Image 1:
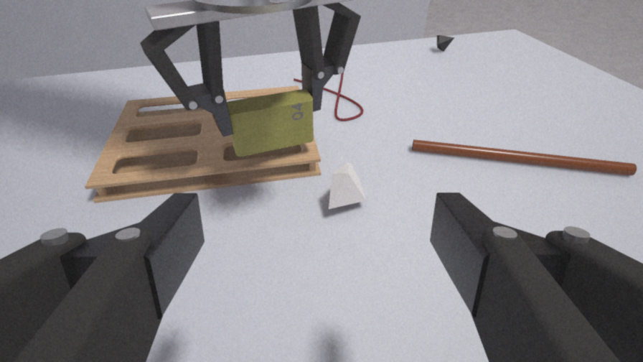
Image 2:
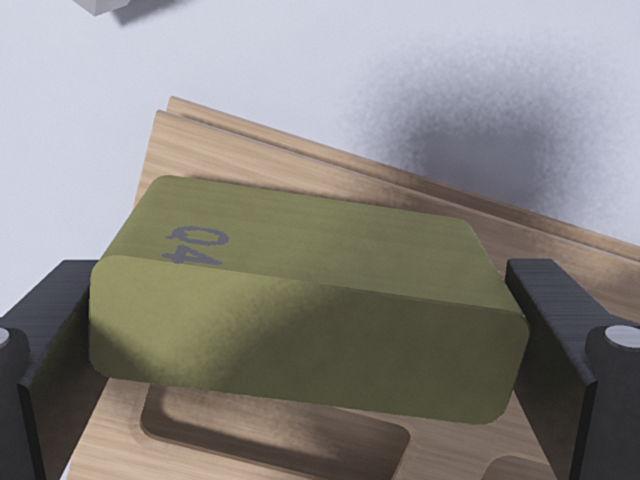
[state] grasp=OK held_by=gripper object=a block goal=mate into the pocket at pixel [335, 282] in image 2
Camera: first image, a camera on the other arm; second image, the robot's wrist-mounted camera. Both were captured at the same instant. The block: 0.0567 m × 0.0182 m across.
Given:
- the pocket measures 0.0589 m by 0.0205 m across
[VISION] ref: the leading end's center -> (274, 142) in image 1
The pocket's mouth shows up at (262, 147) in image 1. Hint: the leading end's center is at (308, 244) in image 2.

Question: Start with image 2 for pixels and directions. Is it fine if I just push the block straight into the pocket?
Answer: Not yet. Twist the block 9° clockwise, as seen from its tail end. Move the block 4.6 mm to the right and 13.2 mm away from the viewer. Then push it straight in.

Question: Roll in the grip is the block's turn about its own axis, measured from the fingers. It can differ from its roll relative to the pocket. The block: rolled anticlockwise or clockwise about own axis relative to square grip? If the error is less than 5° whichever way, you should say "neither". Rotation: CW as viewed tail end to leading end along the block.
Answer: clockwise
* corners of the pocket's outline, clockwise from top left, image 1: (223, 144), (298, 136), (302, 151), (222, 160)
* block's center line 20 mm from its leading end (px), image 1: (271, 118)
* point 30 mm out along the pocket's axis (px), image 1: (257, 113)
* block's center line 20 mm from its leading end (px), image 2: (308, 298)
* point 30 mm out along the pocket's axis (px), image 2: (342, 368)
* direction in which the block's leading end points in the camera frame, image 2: [-0.01, -0.39, 0.92]
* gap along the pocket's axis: 10.9 mm
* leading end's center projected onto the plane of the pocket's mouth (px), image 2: (308, 222)
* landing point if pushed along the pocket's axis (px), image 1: (275, 154)
